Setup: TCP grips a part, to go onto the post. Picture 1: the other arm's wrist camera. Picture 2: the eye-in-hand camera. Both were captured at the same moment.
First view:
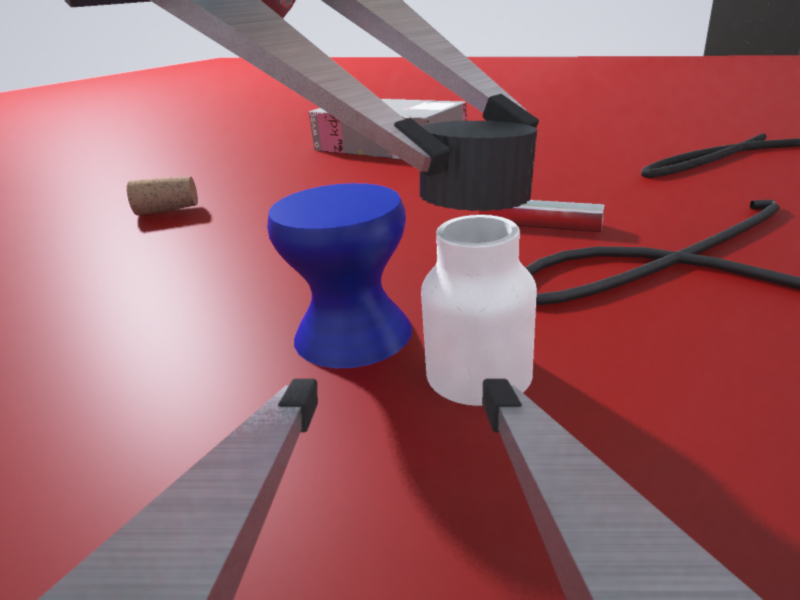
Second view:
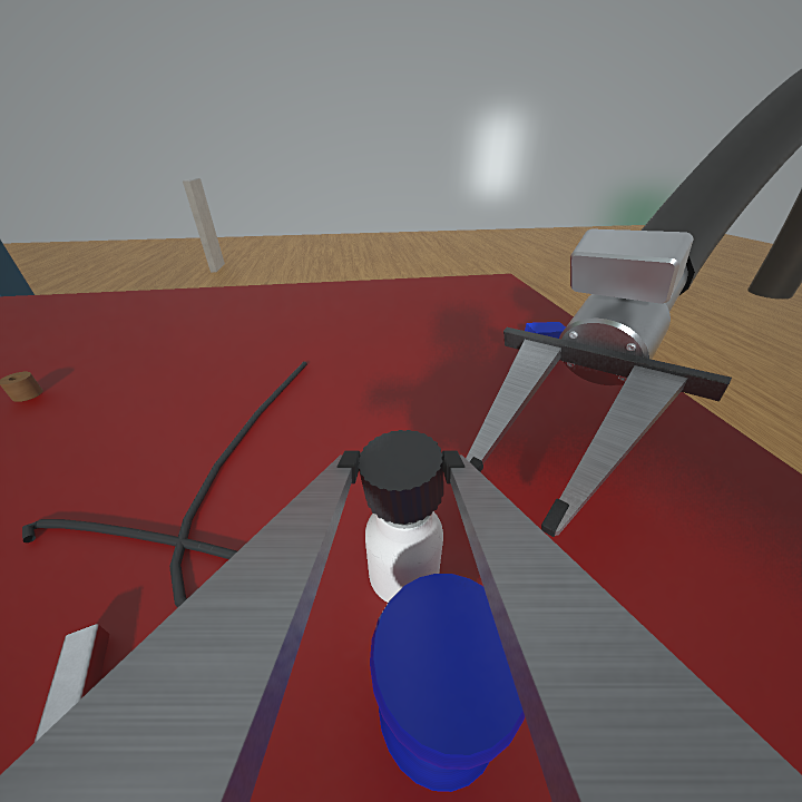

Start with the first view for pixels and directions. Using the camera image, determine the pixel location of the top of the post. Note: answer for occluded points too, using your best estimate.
(477,229)
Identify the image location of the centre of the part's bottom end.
(474,195)
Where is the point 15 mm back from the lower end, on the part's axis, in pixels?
(477,143)
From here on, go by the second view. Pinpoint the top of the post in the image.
(404,504)
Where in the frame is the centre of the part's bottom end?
(404,490)
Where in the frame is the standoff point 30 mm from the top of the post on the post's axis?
(404,455)
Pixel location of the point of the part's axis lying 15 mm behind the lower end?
(401,465)
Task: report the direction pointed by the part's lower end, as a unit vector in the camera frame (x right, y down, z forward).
[0.09, 0.81, 0.58]
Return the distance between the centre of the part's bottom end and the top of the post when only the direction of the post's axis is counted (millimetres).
10.6 mm
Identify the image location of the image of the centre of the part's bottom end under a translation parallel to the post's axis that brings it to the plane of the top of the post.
(404,506)
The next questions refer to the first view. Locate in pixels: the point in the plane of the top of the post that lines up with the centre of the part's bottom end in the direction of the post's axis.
(474,228)
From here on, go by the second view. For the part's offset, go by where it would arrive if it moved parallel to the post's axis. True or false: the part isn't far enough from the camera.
True
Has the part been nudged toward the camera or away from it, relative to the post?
Toward it
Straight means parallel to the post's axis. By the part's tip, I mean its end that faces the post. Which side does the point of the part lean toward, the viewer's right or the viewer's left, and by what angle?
The viewer's right, 5°
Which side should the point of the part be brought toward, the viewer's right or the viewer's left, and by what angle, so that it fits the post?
The viewer's left, 5°
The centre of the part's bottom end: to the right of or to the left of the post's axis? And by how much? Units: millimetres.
0.0 mm
